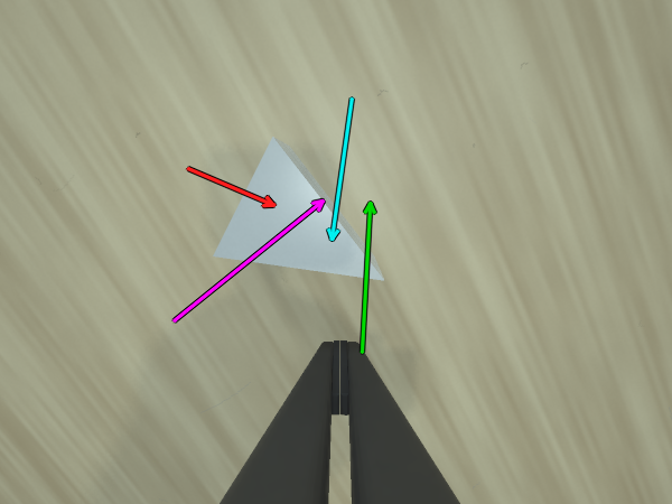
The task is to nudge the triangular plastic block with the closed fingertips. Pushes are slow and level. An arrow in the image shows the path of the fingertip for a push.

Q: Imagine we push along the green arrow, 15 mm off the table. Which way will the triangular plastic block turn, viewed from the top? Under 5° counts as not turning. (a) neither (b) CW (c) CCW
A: c
